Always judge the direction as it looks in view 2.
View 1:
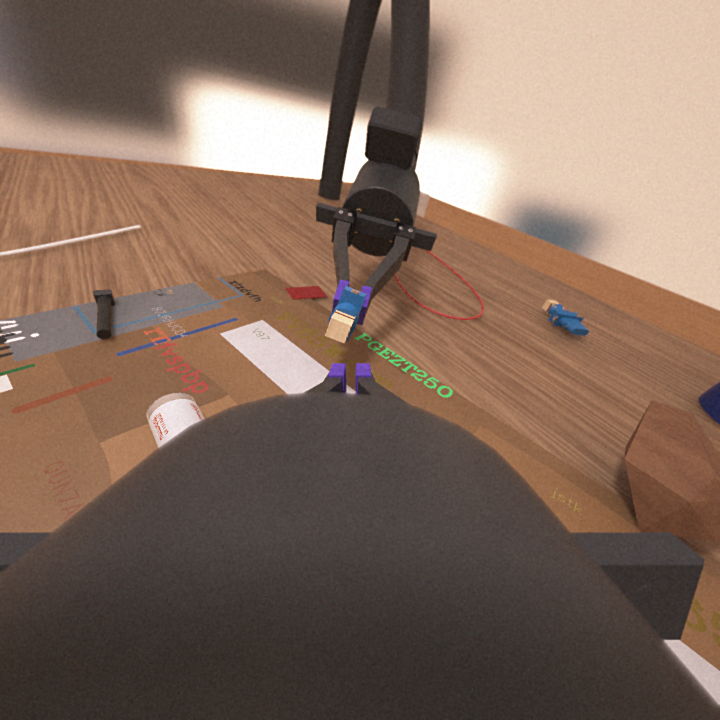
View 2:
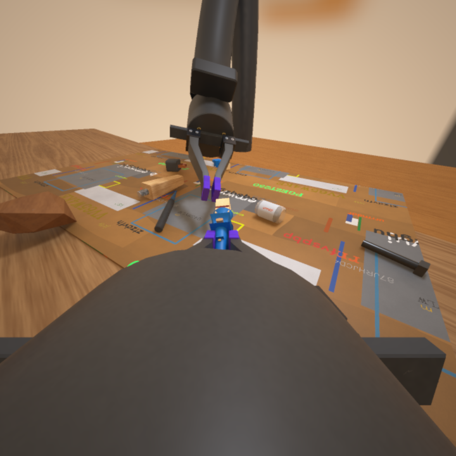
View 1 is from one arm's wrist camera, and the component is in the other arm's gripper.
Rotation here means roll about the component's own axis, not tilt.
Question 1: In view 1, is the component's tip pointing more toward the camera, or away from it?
toward

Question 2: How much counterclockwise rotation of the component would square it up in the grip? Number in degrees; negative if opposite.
-7

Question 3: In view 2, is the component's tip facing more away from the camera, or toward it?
away
